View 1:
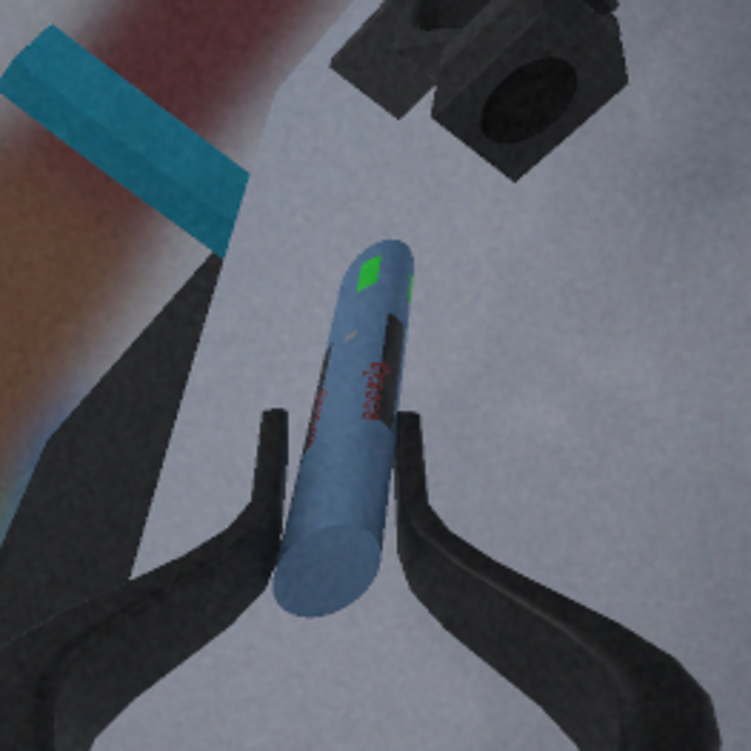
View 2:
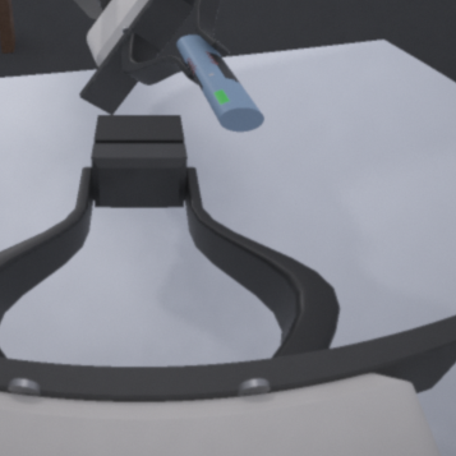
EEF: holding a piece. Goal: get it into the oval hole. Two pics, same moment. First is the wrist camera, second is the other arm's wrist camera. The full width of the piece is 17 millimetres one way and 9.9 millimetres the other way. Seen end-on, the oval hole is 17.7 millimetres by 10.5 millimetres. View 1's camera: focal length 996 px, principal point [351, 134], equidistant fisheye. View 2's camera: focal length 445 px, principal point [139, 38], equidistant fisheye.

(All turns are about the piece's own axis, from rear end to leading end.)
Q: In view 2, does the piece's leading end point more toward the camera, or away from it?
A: Toward
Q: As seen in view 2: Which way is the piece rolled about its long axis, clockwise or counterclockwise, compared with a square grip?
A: Counterclockwise
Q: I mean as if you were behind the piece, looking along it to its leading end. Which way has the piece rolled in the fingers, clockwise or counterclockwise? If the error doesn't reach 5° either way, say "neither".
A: Clockwise
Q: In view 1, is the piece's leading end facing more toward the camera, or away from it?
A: Away
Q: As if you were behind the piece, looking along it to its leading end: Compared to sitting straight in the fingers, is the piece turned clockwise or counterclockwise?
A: Clockwise
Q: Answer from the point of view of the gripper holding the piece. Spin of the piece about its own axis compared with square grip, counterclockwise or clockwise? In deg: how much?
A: 25.9° clockwise
